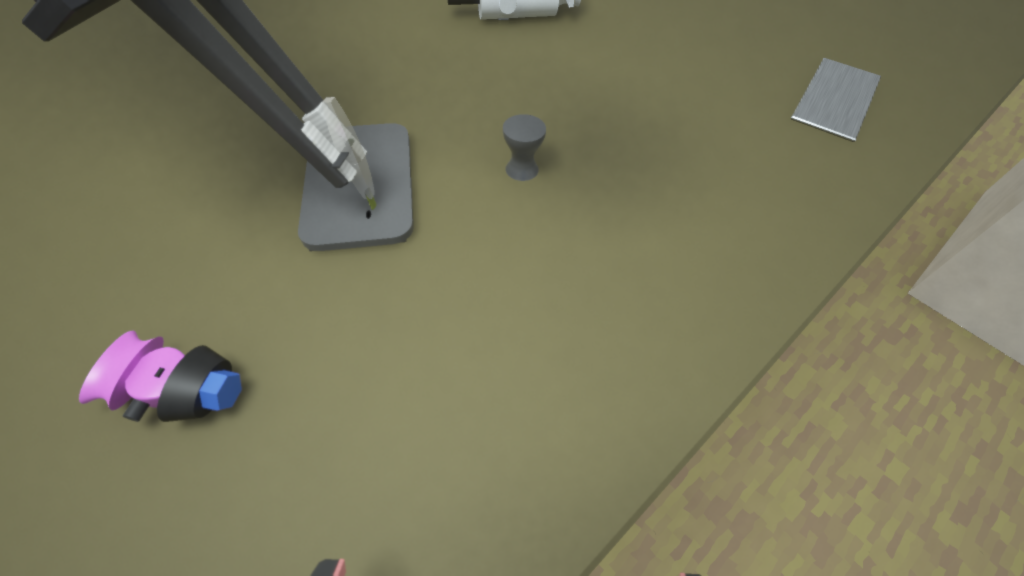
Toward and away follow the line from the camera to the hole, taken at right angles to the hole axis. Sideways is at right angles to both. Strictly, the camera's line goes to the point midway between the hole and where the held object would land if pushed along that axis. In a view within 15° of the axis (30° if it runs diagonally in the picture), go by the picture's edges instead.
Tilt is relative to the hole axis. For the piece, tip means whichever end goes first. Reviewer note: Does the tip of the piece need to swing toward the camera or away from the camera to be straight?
The tip needs to swing 10° away from the camera.
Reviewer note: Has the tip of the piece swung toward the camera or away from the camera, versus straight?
The tip has swung 10° toward the camera.
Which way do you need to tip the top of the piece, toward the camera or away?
toward
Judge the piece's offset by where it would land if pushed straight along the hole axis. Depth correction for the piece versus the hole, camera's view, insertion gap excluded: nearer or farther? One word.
nearer
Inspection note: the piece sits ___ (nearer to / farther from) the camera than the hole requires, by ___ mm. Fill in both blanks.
Farther from, 3.2 mm
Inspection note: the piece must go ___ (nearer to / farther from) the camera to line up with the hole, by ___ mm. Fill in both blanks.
Nearer to, 3.2 mm
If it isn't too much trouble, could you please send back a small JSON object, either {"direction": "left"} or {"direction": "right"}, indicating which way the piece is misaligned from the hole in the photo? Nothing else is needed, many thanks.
{"direction": "right"}
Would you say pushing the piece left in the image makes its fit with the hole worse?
No
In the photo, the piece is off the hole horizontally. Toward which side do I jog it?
The left side
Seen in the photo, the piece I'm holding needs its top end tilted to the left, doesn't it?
No
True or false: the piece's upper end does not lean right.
true
